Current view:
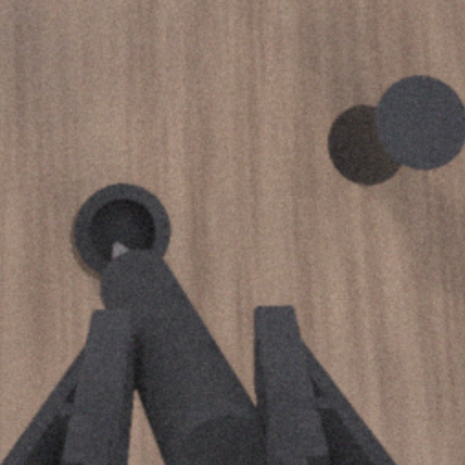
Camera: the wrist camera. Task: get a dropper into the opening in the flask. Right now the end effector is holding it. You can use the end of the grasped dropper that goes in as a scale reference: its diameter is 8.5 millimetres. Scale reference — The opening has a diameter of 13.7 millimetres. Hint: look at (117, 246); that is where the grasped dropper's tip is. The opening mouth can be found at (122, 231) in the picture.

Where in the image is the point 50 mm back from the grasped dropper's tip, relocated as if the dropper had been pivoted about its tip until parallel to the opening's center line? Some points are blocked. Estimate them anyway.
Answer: (126, 242)

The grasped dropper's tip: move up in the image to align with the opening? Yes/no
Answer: yes

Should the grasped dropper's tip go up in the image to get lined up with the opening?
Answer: yes

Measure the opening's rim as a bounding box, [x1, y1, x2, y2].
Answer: [89, 198, 155, 264]

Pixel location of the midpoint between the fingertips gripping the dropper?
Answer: (194, 347)

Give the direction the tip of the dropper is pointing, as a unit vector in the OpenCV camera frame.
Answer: [-0.25, -0.16, 0.96]

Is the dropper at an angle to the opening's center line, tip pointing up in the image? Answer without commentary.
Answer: yes

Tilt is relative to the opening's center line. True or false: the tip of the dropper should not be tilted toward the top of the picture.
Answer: True

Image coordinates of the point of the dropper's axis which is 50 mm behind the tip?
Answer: (165, 342)

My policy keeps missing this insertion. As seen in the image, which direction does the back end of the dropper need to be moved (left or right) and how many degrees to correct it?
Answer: Left, 7 degrees

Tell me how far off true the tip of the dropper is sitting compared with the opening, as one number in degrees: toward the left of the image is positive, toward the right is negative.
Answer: 7°

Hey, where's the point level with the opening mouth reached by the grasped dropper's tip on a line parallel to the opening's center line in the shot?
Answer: (117, 246)
